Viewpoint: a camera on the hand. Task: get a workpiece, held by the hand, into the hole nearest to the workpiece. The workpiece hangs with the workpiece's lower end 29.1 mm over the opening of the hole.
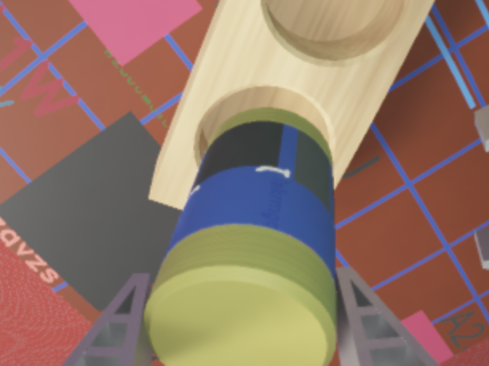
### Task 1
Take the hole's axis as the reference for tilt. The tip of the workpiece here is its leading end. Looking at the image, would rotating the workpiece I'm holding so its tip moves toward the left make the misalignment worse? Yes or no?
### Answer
No

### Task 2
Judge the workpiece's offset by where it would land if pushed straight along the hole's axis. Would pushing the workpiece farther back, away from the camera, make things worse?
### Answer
No

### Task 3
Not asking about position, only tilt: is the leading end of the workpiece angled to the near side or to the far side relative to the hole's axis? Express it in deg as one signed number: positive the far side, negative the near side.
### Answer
1

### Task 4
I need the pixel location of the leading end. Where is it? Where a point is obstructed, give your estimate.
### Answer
(269, 163)

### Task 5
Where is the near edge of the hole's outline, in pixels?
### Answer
(257, 88)

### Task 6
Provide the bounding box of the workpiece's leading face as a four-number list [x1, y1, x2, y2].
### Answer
[212, 110, 326, 210]

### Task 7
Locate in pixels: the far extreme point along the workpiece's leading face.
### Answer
(274, 210)

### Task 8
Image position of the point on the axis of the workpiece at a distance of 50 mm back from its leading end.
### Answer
(252, 257)

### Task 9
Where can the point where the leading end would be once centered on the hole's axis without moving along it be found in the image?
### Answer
(269, 189)

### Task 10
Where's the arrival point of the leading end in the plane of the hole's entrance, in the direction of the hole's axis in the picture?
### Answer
(264, 125)
